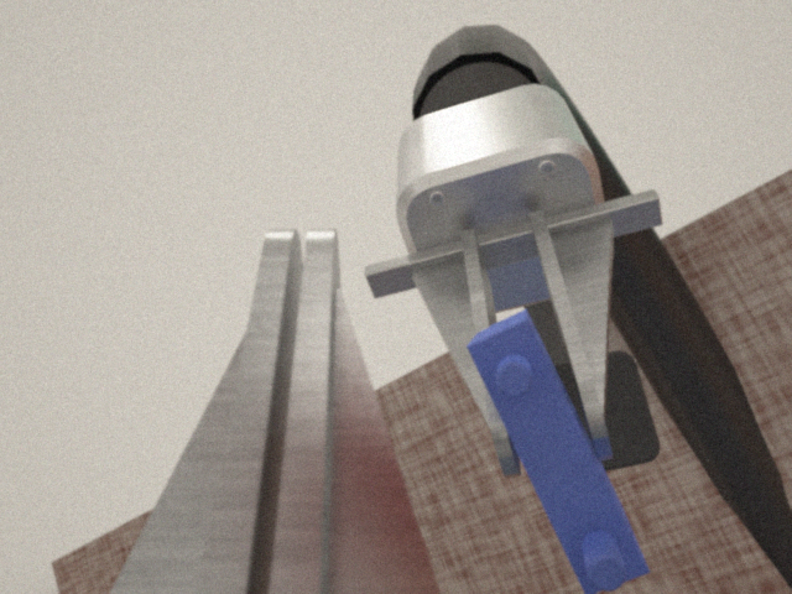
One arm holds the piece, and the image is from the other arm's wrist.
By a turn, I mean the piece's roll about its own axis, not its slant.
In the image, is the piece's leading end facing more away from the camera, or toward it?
toward
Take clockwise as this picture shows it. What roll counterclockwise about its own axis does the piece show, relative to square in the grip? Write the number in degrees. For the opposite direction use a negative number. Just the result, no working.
11
